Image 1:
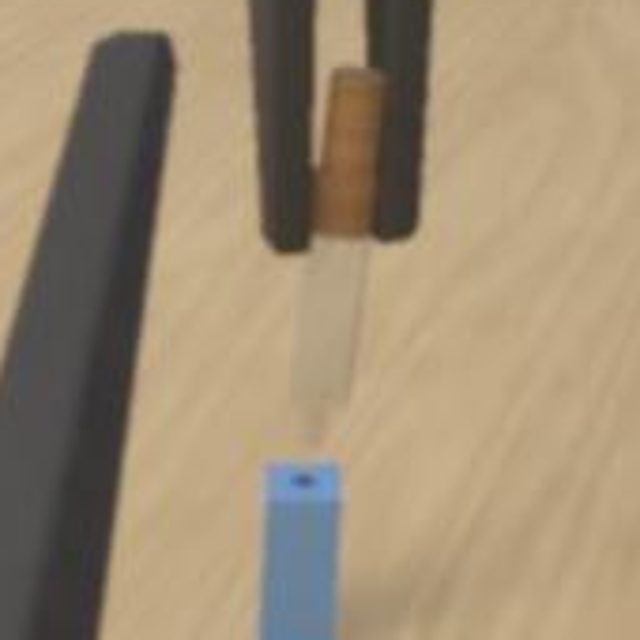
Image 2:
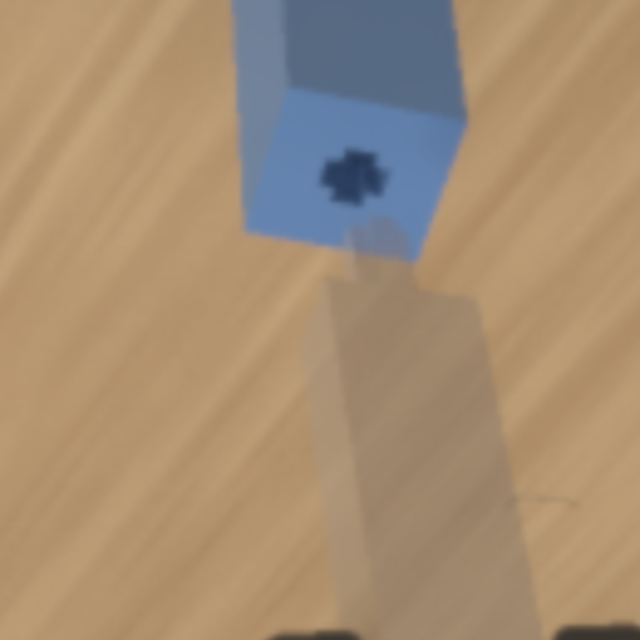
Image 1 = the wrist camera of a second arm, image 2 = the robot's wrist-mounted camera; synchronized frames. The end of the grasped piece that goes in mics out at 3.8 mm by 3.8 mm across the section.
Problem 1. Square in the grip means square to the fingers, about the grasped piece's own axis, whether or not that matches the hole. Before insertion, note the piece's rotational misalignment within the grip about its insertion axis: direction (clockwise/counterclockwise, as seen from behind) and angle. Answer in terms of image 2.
Clockwise, 17°
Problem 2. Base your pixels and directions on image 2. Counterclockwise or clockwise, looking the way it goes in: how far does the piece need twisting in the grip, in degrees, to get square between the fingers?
counterclockwise, 17 degrees
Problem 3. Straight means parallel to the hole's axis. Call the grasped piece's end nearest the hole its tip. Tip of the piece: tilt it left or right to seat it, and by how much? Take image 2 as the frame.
Right by 3°
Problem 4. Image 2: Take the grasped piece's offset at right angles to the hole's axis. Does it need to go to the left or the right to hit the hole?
left
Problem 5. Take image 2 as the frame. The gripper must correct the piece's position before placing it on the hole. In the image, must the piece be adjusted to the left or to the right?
To the left
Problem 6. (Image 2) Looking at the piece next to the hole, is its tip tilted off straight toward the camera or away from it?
Its tip is tilted off toward the camera.
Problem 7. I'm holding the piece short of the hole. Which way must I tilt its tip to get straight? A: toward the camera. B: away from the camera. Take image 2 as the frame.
B
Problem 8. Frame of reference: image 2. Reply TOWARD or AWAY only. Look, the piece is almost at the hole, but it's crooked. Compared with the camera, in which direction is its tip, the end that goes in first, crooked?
TOWARD
